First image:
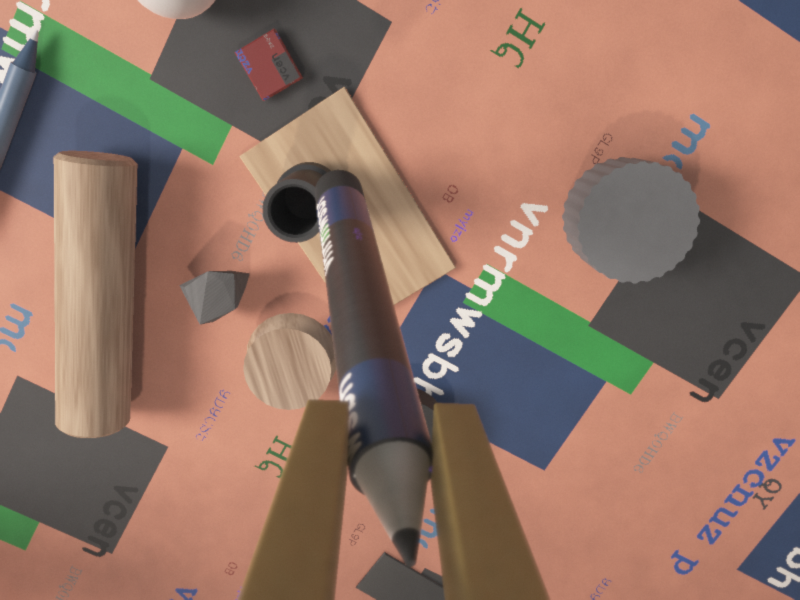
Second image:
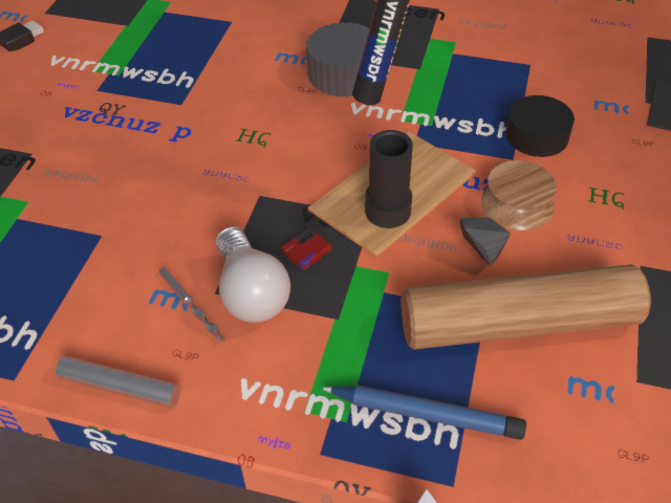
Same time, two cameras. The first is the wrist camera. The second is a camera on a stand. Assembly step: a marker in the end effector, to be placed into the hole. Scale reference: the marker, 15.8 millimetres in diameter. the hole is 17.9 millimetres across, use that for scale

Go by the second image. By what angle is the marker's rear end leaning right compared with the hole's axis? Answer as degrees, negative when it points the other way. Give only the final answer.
13.3
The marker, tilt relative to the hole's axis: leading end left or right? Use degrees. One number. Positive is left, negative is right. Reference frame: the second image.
13.3
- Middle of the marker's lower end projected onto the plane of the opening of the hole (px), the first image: (342, 184)
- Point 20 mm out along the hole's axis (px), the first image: (286, 220)
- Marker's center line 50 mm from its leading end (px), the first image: (352, 264)
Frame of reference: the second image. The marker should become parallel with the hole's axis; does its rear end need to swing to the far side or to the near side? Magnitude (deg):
Near side, 12.7 deg
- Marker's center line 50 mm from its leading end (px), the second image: (390, 10)
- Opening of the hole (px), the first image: (294, 211)
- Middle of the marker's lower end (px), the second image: (365, 98)
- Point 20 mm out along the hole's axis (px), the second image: (392, 115)
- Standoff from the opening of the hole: 19.6 mm
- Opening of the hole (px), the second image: (391, 143)
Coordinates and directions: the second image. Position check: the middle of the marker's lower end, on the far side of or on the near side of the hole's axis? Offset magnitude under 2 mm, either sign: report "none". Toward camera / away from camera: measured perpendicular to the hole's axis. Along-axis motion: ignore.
Far side
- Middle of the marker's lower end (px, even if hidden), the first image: (338, 190)
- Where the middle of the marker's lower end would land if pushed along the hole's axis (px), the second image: (365, 126)
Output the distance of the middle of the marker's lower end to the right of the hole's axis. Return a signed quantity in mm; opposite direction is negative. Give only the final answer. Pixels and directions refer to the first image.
17.7
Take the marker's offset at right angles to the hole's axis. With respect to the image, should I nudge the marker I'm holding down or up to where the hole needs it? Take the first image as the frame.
down
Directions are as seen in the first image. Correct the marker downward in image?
Yes
